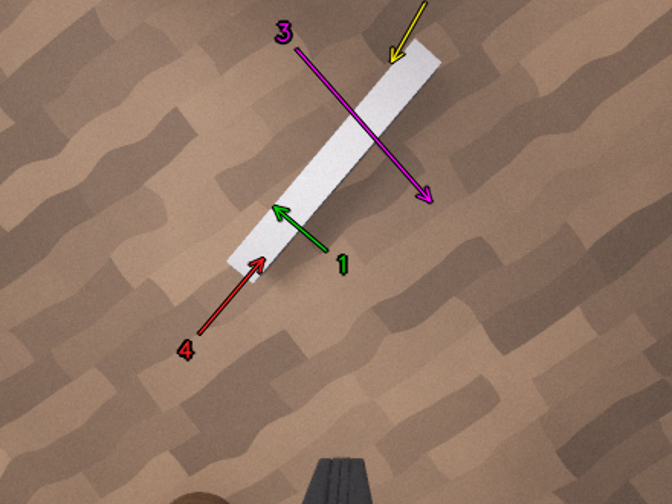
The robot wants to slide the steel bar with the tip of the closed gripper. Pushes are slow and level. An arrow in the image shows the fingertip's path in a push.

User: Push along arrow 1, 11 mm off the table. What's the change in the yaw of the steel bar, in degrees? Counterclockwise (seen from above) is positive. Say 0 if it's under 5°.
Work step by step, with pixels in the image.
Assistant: The push goes from [326, 250] to [274, 207].
In the image, it goes mostly left.
The center of mass is at [334, 164].
The push's line passes below the center of mass.
Pushing left, below the center of mass, turns it clockwise.
Answer: -17
